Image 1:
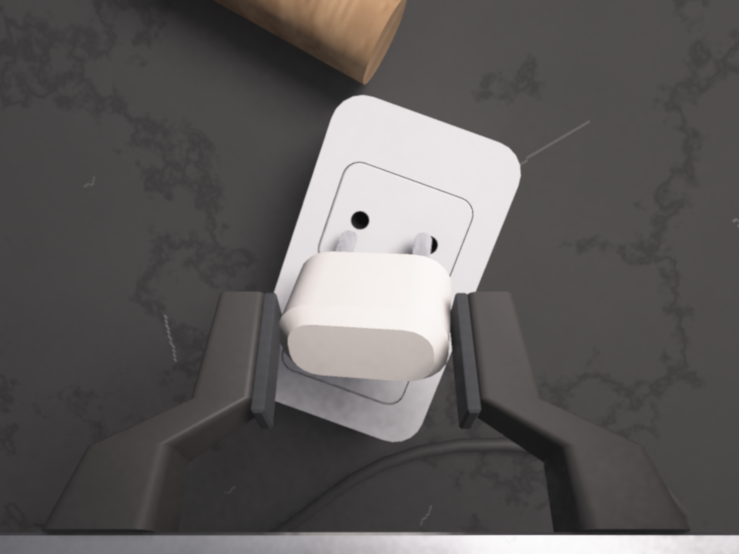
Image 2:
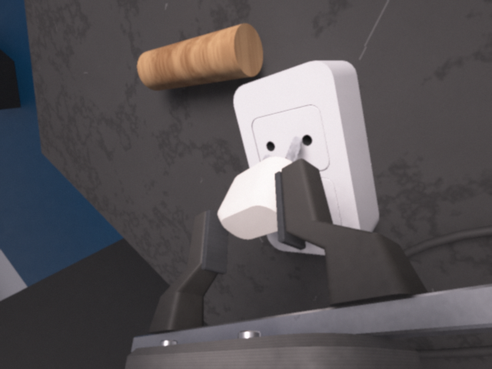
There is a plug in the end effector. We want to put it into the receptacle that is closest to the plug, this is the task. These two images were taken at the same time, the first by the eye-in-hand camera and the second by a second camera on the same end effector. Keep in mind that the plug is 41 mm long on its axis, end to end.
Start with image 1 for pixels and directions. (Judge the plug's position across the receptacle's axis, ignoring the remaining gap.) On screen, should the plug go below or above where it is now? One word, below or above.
above

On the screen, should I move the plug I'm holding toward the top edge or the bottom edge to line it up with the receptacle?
top

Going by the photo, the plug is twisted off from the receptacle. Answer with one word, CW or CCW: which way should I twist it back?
CW

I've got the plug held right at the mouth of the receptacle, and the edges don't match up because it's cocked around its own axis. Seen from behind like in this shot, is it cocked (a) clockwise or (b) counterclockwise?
b

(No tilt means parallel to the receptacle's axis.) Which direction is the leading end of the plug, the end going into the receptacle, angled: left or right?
right

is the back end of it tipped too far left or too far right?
left

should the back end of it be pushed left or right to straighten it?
right

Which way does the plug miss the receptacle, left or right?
left

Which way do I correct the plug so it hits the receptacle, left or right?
right

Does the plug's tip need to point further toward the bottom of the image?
Yes

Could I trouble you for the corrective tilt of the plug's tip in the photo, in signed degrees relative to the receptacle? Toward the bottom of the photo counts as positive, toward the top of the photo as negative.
+28°

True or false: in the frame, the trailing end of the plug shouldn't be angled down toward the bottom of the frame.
True
